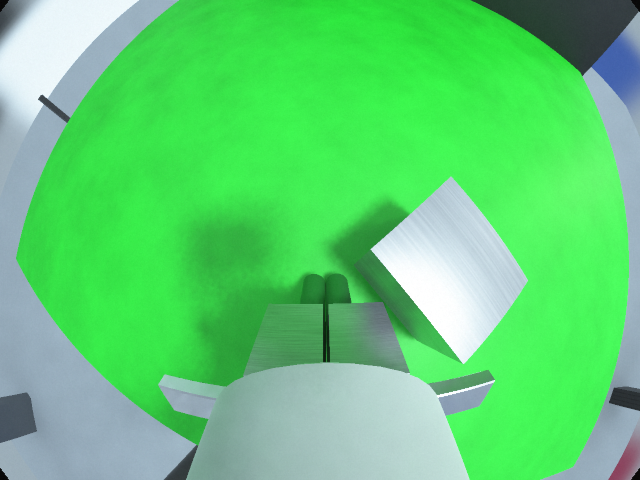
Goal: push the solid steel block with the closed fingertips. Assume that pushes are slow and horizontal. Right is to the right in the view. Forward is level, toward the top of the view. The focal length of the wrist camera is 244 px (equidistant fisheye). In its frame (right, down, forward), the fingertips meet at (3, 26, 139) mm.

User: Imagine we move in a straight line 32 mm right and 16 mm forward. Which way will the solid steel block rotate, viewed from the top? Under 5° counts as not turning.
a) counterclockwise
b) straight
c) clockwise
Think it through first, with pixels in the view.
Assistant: The push goes from (325, 284) to (379, 257).
In the view, it goes mostly right.
The center of mass is at (434, 273). Projected to the push's height, it's at (418, 276).
The push's line passes above the center of mass.
Pushing right, above the center of mass, turns it clockwise.
Answer: c

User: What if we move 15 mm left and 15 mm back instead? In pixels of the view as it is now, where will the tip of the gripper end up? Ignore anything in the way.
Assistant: (299, 311)
